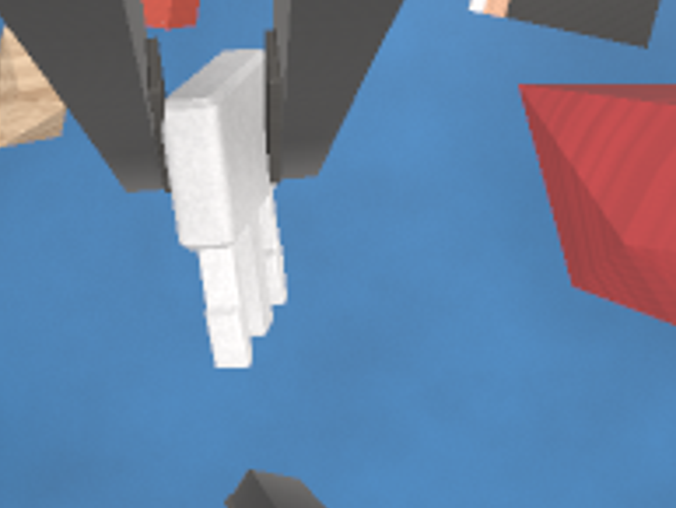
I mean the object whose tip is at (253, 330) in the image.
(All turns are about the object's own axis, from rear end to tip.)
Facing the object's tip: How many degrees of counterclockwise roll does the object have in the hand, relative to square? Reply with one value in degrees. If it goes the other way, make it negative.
17.9

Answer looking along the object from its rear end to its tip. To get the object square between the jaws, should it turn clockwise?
no
